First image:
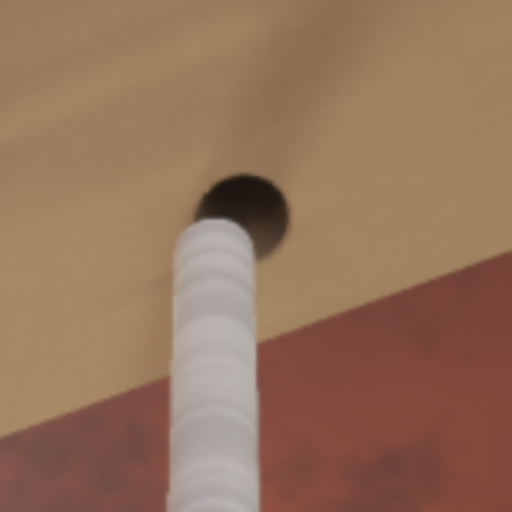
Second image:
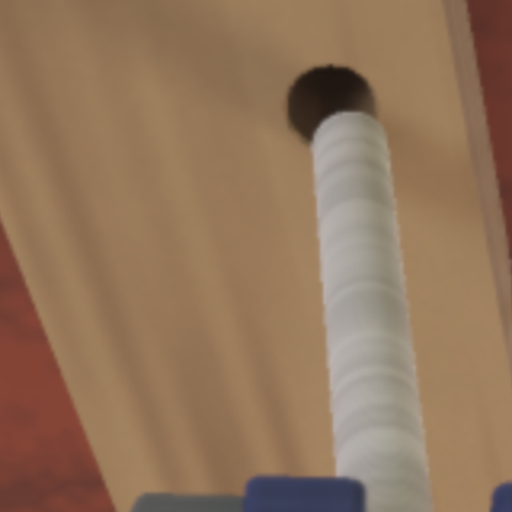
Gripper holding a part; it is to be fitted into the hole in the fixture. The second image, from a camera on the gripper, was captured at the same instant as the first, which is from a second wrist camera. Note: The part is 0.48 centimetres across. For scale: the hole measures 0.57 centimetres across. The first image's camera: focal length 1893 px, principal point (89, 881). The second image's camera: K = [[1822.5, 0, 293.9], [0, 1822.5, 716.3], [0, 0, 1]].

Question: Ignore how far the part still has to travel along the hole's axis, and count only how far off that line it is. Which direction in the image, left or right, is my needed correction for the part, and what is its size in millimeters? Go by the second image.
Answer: Left, 1 mm

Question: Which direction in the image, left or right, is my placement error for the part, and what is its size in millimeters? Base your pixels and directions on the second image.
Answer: Right, 1 mm

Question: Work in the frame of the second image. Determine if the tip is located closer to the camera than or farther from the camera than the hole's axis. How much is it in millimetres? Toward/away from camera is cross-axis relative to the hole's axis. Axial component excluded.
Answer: 2 mm farther

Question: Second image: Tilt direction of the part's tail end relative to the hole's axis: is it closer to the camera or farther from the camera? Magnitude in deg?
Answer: 1 degree farther

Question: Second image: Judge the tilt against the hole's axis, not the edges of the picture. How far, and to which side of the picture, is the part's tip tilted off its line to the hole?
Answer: 4° to the left

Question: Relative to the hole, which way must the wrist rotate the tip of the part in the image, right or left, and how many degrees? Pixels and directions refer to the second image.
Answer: Right, 4 degrees
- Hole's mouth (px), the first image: (242, 221)
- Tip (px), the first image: (214, 254)
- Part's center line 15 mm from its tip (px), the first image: (213, 403)
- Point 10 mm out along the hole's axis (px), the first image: (247, 305)
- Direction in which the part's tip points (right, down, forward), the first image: [0.04, -0.77, 0.64]
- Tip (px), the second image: (349, 145)
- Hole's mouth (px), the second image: (331, 108)
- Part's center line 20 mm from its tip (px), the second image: (368, 331)
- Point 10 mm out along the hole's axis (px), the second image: (328, 189)
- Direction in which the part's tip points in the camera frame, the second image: [-0.03, -0.74, 0.67]
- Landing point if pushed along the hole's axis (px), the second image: (350, 136)
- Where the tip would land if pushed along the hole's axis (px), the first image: (213, 245)
